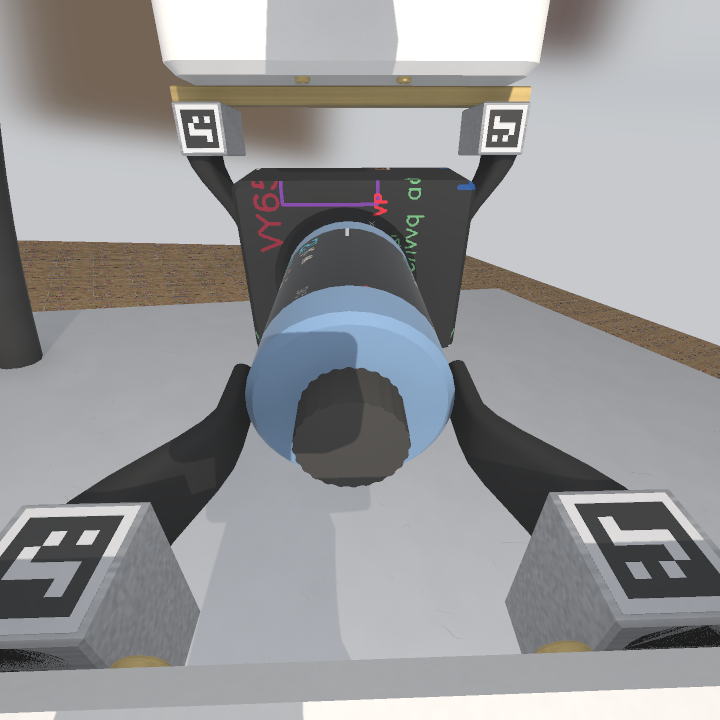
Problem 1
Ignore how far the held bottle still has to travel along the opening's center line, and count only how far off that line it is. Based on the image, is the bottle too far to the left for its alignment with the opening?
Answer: No
